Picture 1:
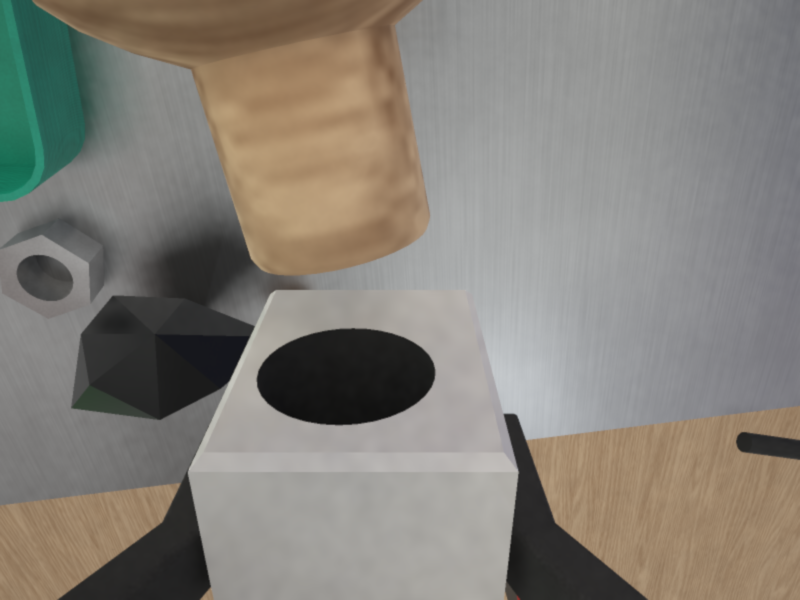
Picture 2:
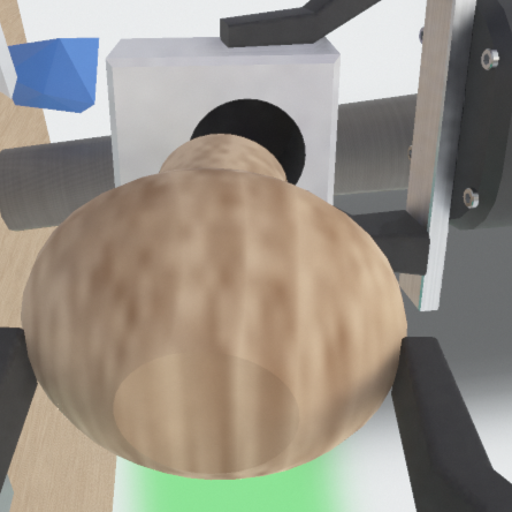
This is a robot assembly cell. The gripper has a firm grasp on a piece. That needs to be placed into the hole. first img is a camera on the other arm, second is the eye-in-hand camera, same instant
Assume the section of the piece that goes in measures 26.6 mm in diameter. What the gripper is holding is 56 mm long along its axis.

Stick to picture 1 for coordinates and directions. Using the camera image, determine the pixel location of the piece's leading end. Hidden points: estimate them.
[342, 241]
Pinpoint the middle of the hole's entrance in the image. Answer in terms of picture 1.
[347, 370]
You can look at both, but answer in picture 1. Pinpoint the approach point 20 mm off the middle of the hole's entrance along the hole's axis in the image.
[341, 246]
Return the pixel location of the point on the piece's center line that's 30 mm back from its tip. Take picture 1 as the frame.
[286, 18]
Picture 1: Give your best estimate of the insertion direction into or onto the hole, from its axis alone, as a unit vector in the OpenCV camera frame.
[0.00, 0.90, 0.44]
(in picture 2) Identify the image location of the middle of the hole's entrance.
[246, 156]
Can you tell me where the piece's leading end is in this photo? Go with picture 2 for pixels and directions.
[222, 188]
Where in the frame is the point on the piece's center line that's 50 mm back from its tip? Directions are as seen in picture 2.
[208, 382]
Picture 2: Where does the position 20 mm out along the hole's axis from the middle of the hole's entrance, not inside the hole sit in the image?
[250, 189]
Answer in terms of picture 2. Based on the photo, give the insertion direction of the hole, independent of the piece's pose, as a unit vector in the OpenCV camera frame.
[0.02, -0.38, 0.93]
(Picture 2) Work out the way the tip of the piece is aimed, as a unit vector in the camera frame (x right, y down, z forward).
[0.06, -0.55, 0.83]
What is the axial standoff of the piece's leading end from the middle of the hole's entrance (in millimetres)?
18.7 mm
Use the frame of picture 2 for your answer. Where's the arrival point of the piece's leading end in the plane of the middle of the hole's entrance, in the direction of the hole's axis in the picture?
[221, 158]
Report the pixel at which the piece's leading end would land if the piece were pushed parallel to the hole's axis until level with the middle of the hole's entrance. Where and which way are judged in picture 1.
[347, 351]
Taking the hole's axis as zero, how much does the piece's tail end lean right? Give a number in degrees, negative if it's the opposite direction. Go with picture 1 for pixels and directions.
-11
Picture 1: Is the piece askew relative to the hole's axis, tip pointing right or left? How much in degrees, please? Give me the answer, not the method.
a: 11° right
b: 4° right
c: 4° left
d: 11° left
a
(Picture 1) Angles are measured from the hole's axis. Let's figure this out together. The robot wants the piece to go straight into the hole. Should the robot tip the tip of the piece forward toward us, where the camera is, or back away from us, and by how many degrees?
Back away from us, 4 degrees.
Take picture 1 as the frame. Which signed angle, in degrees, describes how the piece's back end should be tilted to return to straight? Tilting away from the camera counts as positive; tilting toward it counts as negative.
-4°
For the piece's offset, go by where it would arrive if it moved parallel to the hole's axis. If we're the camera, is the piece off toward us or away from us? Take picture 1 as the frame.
away from us
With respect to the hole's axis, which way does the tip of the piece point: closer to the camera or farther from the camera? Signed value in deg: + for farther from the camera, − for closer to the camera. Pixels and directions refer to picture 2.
-11
